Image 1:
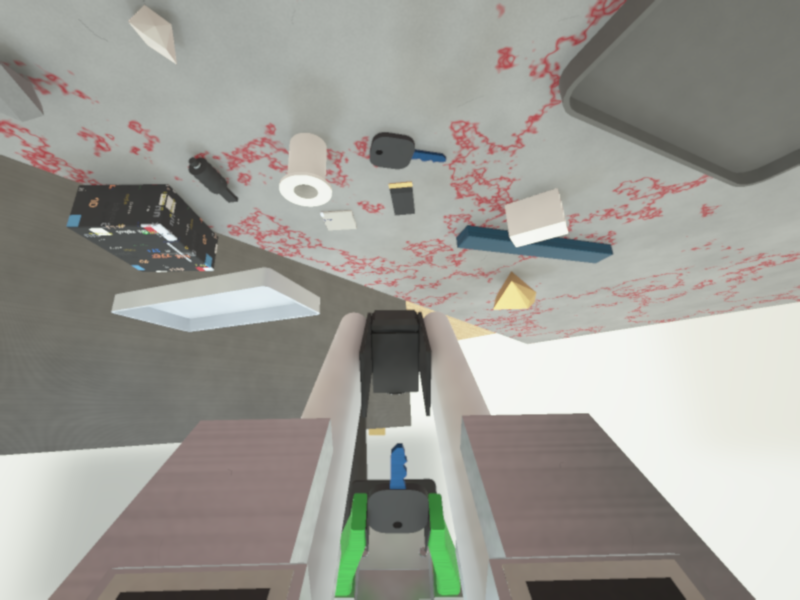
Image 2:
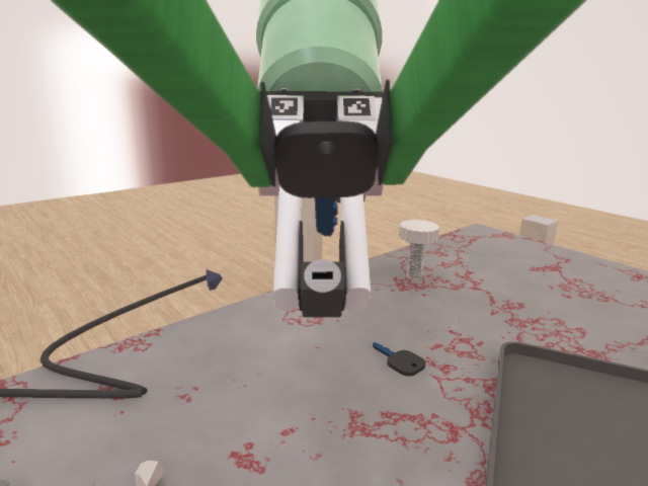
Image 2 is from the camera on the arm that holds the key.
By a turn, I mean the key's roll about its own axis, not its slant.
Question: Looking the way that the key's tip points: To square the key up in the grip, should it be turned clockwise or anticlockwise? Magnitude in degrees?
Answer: 0°
